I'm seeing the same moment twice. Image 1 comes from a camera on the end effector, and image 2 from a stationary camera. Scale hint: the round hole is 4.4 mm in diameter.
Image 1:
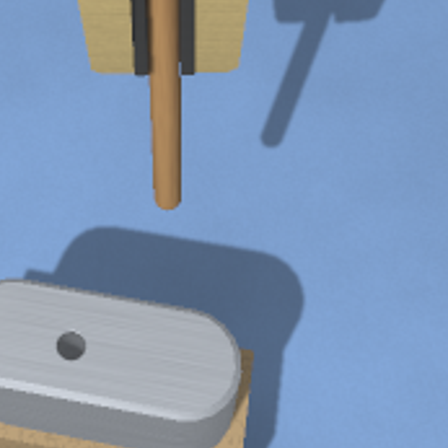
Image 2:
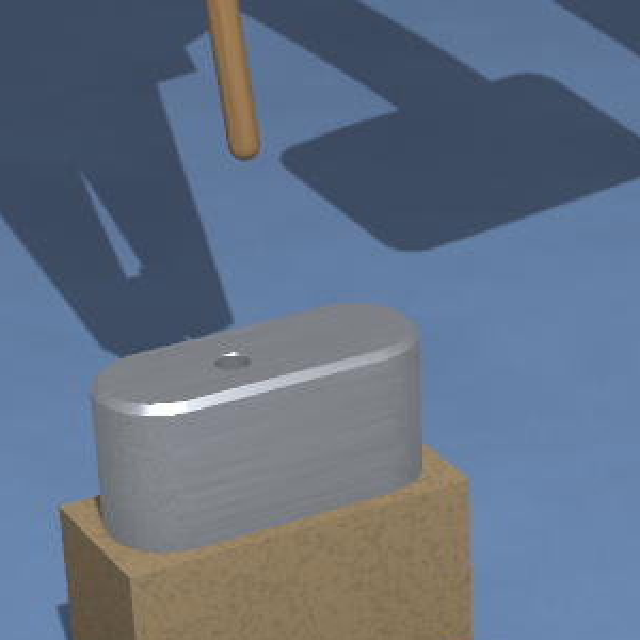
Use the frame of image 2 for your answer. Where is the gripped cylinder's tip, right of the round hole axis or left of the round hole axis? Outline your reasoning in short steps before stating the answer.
Tip at (246, 159), round hole at (232, 361)
Gap along the axis ≈ 18.3 mm
Pushed straight in, it lands at (254, 292)
Its miss has a component of 26.2 px right
Scale that way ≈ 7.92 px/mm
Offset = 26.2 / 7.92 = 3.3 mm
Final answer: right
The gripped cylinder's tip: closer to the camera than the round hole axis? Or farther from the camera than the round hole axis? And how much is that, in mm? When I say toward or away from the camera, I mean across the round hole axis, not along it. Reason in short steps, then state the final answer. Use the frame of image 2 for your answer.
Image 2: tip at (246, 159), round hole at (232, 361)
Image 1: tip at (167, 203), round hole at (71, 345)
Let g be the gap along the axis, d the offset away from image 2's camera, and s the offset to the right in image 2
s ≈ 3.3 mm
In image 2 it looks 25.4 mm out along the axis: 0.9 g + 0.43 d = 25.4
In image 1 it looks 16.0 mm across the axis (right is positive): 0.66 d + 0.75 s = 16.0
Solving: g = 18.4 mm, d = 20.5 mm
Final answer: farther, 20.5 mm
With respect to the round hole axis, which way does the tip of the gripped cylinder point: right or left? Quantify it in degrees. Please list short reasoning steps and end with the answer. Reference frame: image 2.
Tip at (246, 159)
10 mm back along its center line: (234, 83)
If it were straight, that would be at (241, 84)
The difference has a component of 7.6 px left
At about 8.05 px/mm, that's 7.6 / 8.05 = 0.9 mm
Its upper end leans asin(0.9 / 10) = 5° that way, so its tip points right
Final answer: right, 5°
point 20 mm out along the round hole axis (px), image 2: (222, 211)
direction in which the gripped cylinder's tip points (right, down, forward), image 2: [0.10, 0.88, 0.47]
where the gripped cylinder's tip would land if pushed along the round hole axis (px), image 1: (164, 253)
